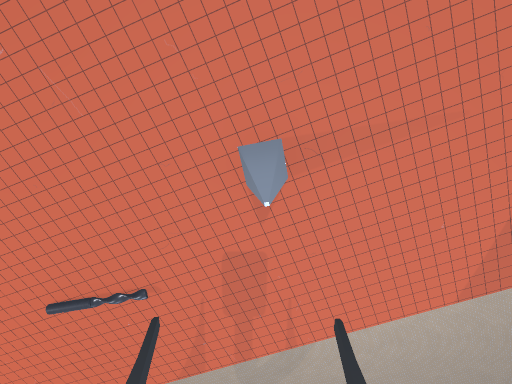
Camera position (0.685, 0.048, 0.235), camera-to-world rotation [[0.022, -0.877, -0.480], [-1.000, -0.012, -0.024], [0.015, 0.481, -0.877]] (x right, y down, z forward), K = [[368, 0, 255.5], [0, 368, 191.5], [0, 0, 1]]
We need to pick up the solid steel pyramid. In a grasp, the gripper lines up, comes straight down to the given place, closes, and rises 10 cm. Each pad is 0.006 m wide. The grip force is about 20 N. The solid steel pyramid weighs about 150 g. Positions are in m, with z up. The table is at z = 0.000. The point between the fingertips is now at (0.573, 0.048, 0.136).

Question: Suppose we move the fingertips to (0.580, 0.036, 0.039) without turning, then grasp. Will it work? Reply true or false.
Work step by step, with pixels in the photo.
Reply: Open fingertips: (211, 187) and (321, 189)
Their height above the table: 0.039 m
Way in: clear.
The fingers overlap it by 0.018 m from their tips.
Width at the pads: 0.012 m
Once gripped, the pads press on it about 15° from head-on.
Weight: about 150 g
Center of mass: (264, 172), 0.000 m horizontally from the middle of where it's gripped
The pads can hold that.
Answer: true
